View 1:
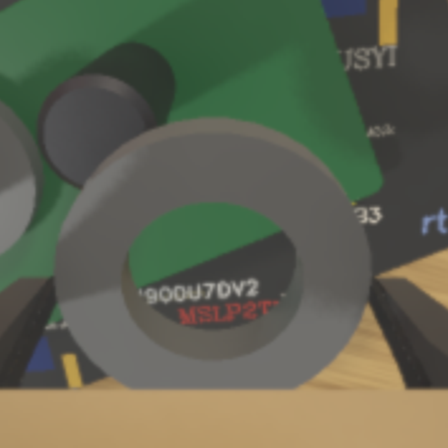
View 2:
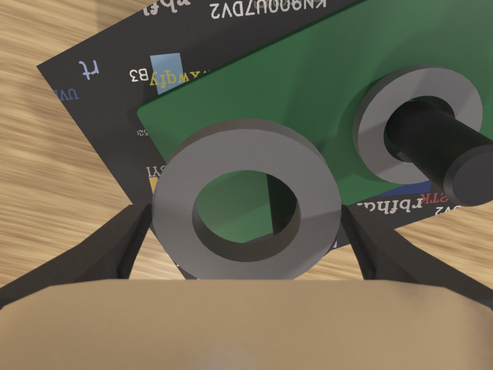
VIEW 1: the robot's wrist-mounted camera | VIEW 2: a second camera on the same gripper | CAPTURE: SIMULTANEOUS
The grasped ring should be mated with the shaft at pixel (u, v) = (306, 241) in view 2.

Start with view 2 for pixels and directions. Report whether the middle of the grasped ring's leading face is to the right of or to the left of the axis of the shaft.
left
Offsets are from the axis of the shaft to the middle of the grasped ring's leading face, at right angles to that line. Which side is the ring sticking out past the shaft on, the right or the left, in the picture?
left
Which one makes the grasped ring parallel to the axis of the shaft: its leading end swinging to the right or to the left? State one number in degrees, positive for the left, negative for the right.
0
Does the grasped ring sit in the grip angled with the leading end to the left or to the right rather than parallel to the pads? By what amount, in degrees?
0 degrees
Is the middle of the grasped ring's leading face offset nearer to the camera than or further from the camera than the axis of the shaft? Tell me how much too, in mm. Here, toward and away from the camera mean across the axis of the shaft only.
nearer, 25 mm
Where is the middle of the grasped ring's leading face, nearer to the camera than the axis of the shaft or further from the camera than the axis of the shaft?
nearer
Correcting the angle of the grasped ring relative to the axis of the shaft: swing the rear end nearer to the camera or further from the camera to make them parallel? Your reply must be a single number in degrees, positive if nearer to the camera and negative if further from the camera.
0
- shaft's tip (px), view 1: [96, 139]
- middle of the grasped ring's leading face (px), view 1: [212, 260]
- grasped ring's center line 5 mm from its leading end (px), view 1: [212, 272]
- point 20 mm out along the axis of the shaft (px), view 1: [72, 172]
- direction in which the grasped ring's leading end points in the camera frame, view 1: [0.00, -0.40, 0.91]
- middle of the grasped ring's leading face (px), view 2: [246, 202]
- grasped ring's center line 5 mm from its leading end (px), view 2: [246, 210]
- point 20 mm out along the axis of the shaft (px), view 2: [315, 278]
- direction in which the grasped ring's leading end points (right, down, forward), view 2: [0.00, -0.46, 0.89]
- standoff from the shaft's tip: 9 mm
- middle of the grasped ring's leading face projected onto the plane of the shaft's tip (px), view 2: [246, 189]
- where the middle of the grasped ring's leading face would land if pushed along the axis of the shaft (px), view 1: [212, 241]
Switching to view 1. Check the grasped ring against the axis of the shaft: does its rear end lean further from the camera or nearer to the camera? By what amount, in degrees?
0 degrees
